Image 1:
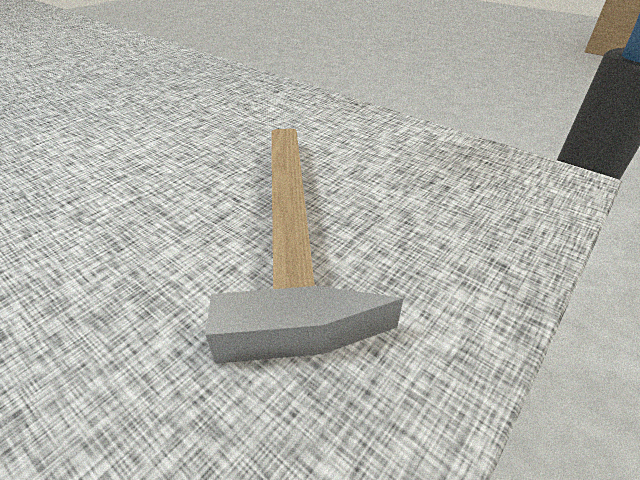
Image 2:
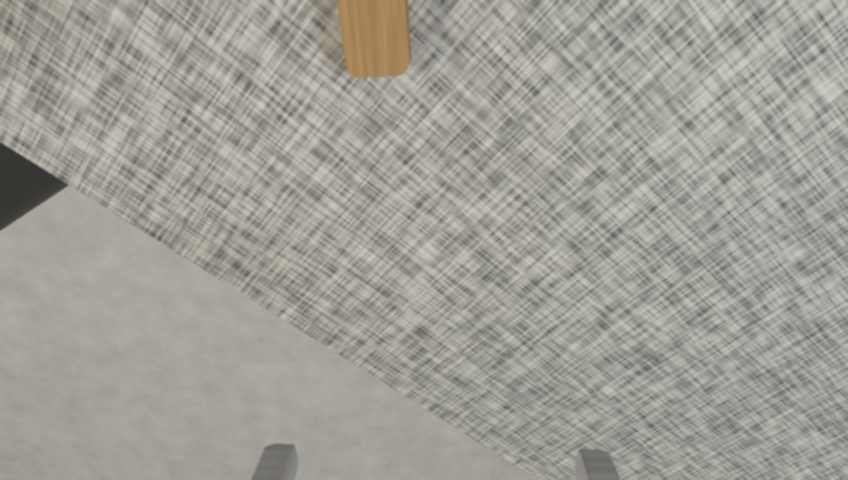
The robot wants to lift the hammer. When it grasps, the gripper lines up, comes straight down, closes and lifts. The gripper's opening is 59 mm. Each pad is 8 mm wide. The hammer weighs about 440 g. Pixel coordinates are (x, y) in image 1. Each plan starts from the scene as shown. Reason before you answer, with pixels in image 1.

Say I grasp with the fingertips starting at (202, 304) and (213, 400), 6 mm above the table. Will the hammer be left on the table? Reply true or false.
Way in: clear.
The fingers overlap it by 19 mm from their tips.
They only catch its edge, so the first finger pushes it aside.
Answer: true

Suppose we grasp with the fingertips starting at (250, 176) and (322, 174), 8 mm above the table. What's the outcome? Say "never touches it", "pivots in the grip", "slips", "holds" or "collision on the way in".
Way in: clear.
The fingers overlap it by 11 mm from their tips.
Width at the pads: 22 mm
Once gripped, the pads press on it head-on.
Weight: about 440 g
Center of mass: (289, 303), 136 mm horizontally from the middle of where it's gripped
That's more twist than the pads can resist.
Answer: pivots in the grip
